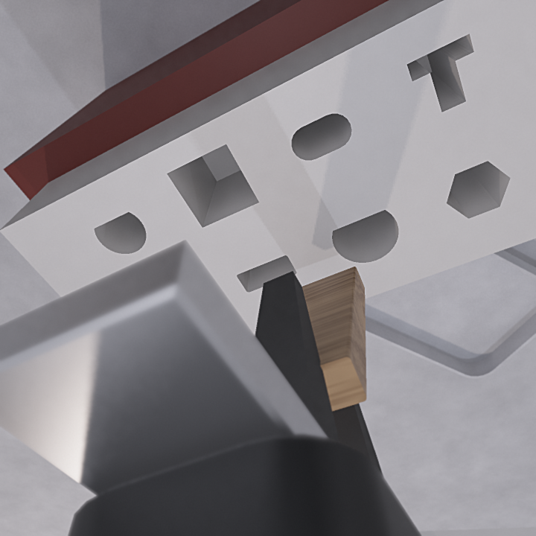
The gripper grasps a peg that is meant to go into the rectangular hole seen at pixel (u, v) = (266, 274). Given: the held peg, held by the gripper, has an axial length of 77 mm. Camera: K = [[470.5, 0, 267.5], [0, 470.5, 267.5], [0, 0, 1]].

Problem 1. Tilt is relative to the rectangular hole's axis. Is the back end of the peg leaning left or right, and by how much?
Left, 7.9°

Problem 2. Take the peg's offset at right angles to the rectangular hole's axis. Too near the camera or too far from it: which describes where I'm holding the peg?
Too near the camera.

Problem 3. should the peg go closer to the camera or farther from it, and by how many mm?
farther from the camera, 1.2 mm

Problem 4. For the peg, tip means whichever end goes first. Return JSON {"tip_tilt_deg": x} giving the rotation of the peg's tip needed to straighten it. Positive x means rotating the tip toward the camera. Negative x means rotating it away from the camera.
{"tip_tilt_deg": 22.8}

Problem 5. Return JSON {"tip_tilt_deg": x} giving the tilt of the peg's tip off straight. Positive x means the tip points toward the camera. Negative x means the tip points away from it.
{"tip_tilt_deg": -22.8}

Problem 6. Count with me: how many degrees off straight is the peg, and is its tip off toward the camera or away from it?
22.8 degrees, away from the camera.

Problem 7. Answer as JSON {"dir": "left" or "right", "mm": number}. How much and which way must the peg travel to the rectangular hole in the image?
{"dir": "left", "mm": 22.3}
